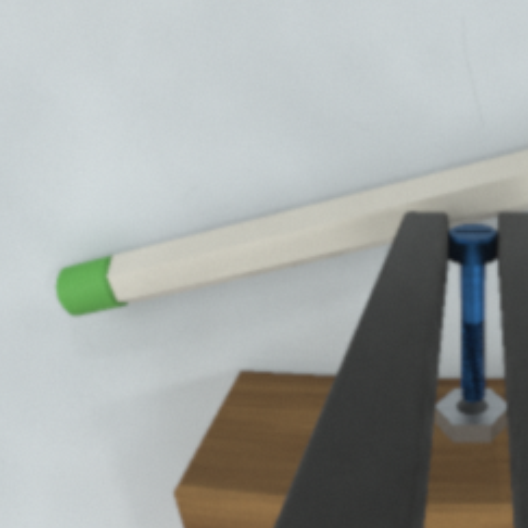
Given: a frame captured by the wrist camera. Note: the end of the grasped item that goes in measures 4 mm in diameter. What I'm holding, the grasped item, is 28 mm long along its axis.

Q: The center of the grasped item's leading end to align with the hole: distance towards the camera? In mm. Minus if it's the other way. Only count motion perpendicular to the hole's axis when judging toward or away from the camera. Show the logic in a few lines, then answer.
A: Tip at (473, 396), hole at (472, 406)
Gap along the axis ≈ 2.2 mm
Pushed straight in, it lands at (473, 407)
Its miss has a component of 1.7 px towards the camera
Scale that way ≈ 3.43 px/mm
Offset = 1.7 / 3.43 = 0.5 mm
Answer: -0.5
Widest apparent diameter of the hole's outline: 33 px
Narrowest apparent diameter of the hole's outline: 18 px
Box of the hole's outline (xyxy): [455, 397, 488, 415]
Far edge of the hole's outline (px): (472, 397)
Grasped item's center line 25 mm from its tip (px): (472, 252)
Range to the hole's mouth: 11.9 cm
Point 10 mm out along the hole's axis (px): (472, 353)
